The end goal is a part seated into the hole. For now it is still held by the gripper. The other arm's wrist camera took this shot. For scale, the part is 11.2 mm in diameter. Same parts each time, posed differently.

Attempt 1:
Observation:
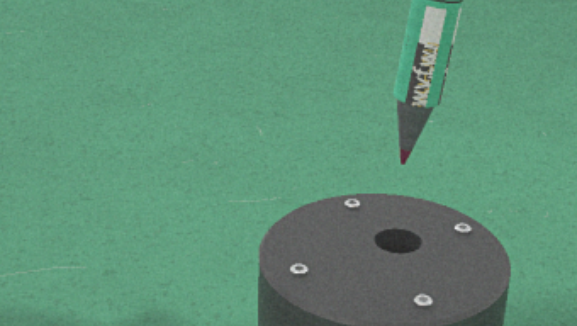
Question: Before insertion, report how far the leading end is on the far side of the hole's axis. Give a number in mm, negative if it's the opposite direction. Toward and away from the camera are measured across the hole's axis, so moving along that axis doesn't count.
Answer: -1.8
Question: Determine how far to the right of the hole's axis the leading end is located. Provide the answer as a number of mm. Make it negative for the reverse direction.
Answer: -0.4
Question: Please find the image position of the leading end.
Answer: x=402, y=163
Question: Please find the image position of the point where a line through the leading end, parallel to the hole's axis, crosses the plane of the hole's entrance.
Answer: x=396, y=244
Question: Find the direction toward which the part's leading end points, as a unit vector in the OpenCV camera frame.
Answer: [-0.16, 0.89, 0.42]
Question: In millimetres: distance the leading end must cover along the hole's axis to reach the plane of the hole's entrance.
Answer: 22.8 mm

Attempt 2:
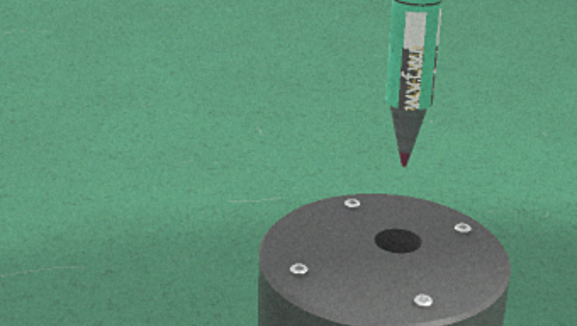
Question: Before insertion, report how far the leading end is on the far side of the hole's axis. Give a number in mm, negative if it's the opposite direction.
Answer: 0.0
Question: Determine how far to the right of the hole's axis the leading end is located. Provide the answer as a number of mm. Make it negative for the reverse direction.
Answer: 0.0
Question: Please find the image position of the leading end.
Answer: x=403, y=166
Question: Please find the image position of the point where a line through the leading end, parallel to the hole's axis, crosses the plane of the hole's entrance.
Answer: x=398, y=240
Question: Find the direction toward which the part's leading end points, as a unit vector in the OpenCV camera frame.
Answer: [-0.04, 0.89, 0.44]
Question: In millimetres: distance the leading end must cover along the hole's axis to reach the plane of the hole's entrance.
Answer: 21.2 mm

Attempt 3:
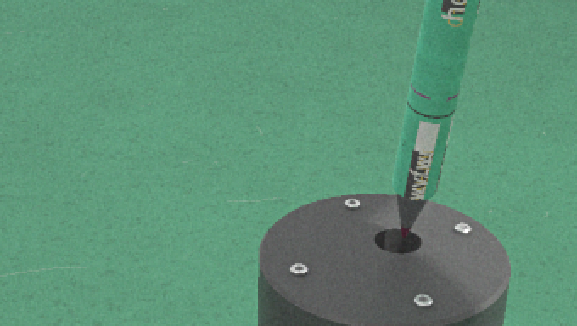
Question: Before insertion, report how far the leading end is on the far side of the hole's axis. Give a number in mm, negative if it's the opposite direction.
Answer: +2.2
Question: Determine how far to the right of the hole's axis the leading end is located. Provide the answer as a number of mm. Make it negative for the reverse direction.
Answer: +1.3
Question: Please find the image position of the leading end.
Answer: x=403, y=235
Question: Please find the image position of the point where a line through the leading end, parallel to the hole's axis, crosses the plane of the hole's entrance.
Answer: x=403, y=236
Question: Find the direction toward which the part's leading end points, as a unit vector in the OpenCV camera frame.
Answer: [-0.11, 0.77, 0.63]
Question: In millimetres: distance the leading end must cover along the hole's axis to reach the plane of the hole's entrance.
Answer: 0.3 mm

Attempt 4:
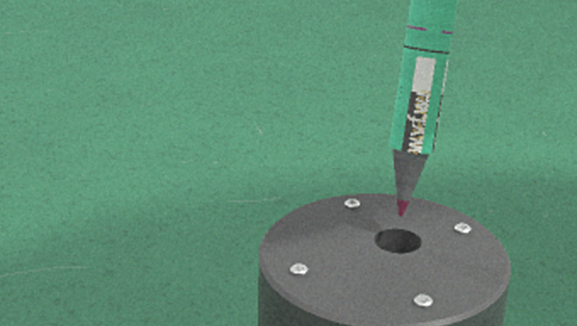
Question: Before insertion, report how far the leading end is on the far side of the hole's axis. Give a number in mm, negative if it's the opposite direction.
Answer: +1.5
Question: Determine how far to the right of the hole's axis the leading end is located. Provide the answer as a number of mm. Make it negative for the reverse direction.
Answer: +0.2
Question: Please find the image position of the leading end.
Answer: x=400, y=215
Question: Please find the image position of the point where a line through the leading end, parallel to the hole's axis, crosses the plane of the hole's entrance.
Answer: x=398, y=237
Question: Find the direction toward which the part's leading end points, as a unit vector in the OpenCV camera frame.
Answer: [-0.14, 0.97, 0.19]
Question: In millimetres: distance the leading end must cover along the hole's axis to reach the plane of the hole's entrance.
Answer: 6.6 mm

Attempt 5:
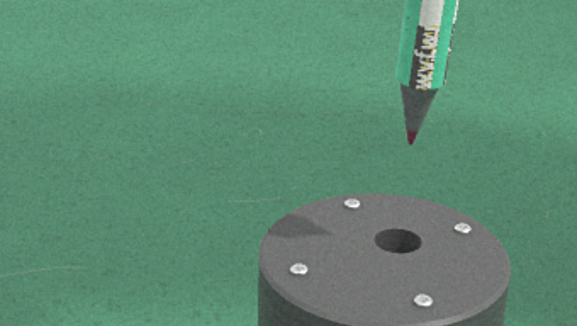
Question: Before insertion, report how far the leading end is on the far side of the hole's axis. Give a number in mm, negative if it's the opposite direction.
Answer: -5.4
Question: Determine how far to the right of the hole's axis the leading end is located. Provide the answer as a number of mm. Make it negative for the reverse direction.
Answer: +1.1
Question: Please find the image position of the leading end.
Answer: x=410, y=143
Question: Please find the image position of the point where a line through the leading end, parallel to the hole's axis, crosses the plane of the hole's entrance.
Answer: x=401, y=252
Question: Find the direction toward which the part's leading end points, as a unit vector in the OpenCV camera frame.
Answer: [-0.09, 0.84, 0.53]
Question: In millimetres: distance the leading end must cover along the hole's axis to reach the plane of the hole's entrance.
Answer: 29.9 mm

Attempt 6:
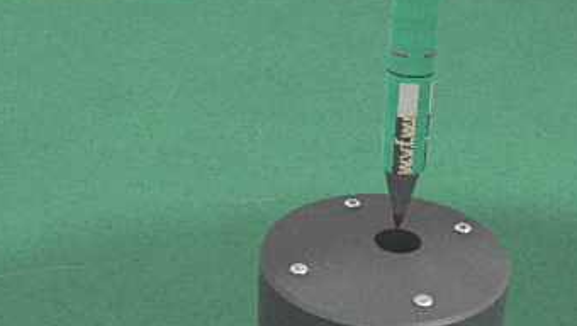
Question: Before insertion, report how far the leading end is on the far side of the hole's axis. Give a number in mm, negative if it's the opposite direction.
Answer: +2.6
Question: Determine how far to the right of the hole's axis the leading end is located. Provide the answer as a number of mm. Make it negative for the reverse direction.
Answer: -0.4
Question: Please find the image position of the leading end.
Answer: x=397, y=227
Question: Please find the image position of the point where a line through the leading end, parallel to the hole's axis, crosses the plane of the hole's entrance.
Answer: x=396, y=235
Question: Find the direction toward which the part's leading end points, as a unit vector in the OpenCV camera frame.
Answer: [-0.05, 0.91, 0.41]
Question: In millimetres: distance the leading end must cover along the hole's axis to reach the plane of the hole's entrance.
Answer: 2.5 mm
